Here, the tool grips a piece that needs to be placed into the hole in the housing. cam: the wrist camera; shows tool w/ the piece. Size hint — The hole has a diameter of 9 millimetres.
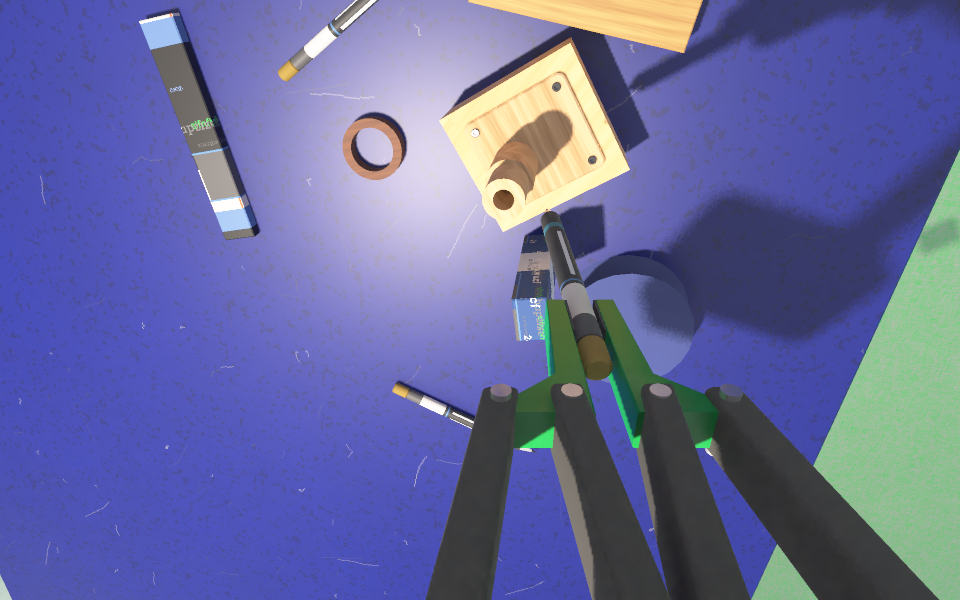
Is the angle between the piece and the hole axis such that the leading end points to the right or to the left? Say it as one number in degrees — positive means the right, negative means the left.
-9
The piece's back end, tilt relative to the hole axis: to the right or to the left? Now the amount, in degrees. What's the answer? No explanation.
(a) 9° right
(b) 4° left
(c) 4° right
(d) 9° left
a
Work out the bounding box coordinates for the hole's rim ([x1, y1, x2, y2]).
[492, 189, 514, 210]
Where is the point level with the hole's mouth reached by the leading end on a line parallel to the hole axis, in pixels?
(547, 201)
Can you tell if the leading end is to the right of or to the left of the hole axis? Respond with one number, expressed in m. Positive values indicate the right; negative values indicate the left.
0.0182
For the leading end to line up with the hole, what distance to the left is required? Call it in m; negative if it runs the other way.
0.0182
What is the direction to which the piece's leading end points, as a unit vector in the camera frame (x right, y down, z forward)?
[0.00, -0.49, 0.87]
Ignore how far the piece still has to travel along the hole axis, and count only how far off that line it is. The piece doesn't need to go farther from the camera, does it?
Yes, it does.
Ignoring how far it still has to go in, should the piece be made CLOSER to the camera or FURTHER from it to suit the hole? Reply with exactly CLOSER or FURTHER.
FURTHER
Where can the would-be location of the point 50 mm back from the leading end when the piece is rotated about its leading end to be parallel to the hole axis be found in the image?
(540, 259)
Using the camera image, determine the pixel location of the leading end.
(546, 209)
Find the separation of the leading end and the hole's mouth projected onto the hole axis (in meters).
0.0096 m
